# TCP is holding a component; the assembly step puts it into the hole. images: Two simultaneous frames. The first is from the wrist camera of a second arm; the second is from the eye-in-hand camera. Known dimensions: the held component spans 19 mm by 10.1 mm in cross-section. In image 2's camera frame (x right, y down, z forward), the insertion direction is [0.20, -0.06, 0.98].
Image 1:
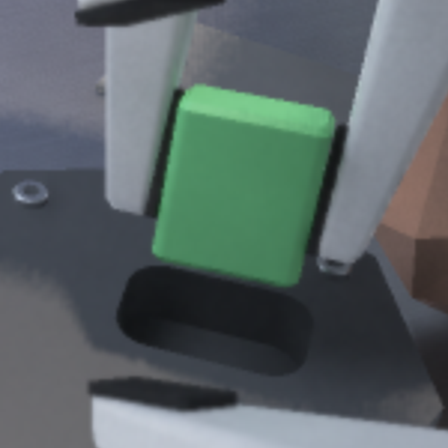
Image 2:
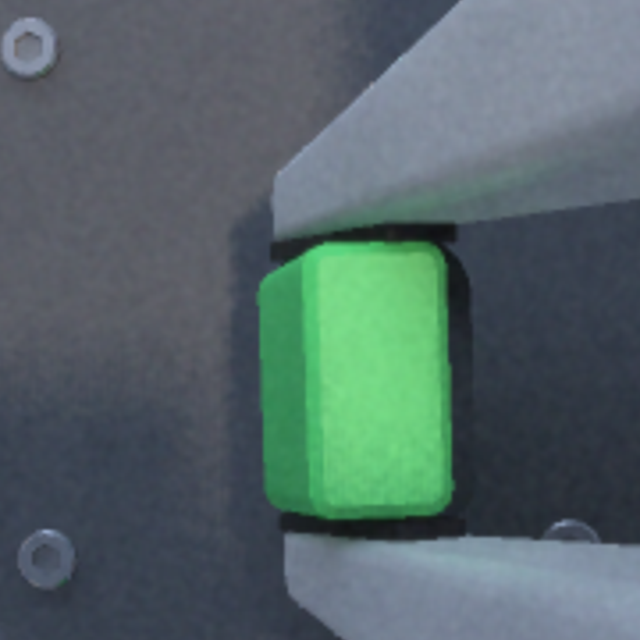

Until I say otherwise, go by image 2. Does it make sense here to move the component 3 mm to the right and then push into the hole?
Not yet. Swing the component's back end 17° to the left, pivoting on its leading end. Then make that move, and push it straight in.
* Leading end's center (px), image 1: (226, 262)
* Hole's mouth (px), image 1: (214, 318)
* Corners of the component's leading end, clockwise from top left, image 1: (166, 237), (294, 265), (289, 288), (156, 259)
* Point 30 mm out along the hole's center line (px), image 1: (254, 141)
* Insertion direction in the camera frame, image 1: [-0.06, 0.75, 0.66]
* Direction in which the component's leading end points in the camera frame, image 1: [-0.12, 0.90, 0.42]
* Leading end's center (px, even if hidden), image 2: (322, 389)
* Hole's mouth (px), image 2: (371, 389)
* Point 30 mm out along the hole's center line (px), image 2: (337, 389)
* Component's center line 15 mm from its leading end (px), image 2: (360, 383)
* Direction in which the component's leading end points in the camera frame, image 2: [-0.09, -0.03, 1.00]
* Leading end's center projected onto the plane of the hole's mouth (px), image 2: (337, 389)
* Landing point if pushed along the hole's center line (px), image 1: (210, 332)
